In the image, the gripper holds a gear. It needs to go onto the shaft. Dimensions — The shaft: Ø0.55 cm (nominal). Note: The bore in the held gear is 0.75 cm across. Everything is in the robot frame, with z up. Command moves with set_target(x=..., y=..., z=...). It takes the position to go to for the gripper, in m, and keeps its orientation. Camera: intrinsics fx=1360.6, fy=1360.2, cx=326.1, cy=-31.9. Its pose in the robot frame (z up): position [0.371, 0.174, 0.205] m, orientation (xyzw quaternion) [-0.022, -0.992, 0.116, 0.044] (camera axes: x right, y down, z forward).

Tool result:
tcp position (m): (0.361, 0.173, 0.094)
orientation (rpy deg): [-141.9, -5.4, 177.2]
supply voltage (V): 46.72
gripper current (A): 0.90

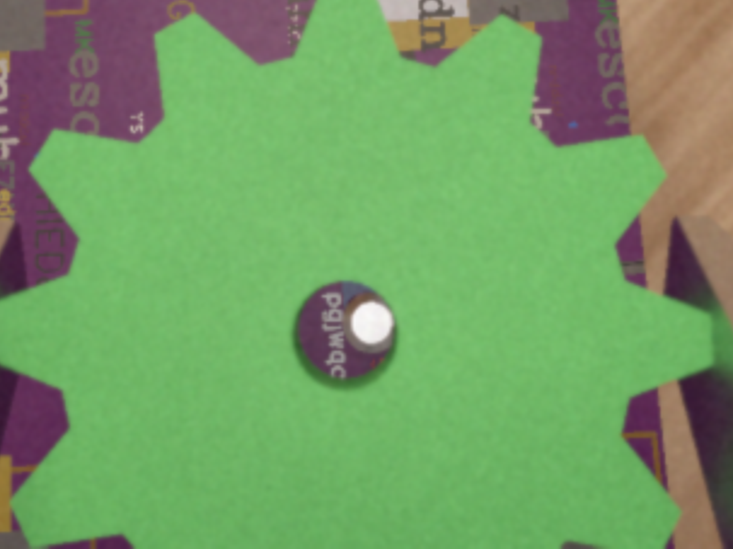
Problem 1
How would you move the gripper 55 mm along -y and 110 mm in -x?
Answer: set_target(x=0.251, y=0.118, z=0.094)
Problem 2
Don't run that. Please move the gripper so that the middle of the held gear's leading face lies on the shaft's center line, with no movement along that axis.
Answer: set_target(x=0.359, y=0.173, z=0.094)
